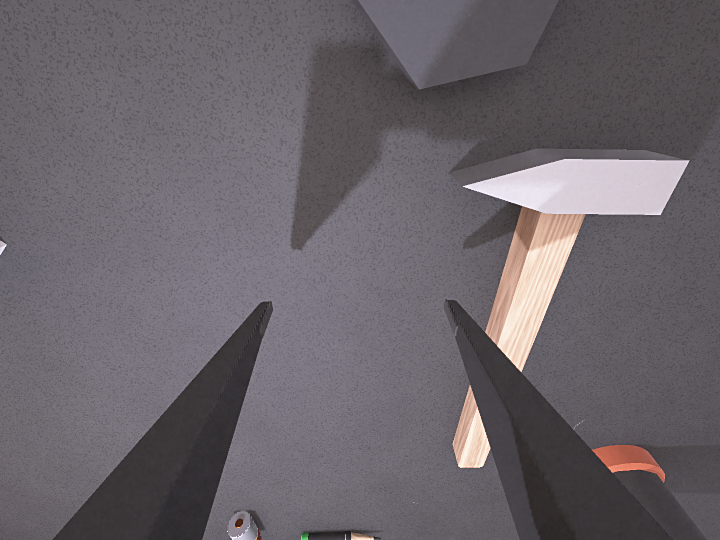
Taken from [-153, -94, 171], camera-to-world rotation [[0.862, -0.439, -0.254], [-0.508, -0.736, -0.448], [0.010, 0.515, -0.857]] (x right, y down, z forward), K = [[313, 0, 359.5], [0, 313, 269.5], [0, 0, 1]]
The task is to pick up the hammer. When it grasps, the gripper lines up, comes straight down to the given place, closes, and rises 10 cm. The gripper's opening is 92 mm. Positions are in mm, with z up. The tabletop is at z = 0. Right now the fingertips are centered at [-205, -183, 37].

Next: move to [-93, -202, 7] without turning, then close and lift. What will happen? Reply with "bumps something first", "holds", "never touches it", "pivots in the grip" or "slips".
holds

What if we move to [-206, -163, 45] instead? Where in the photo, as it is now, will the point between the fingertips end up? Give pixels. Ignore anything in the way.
[336, 287]

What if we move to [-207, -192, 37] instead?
[363, 317]

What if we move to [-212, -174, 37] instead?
[337, 298]

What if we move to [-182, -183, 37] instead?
[396, 286]
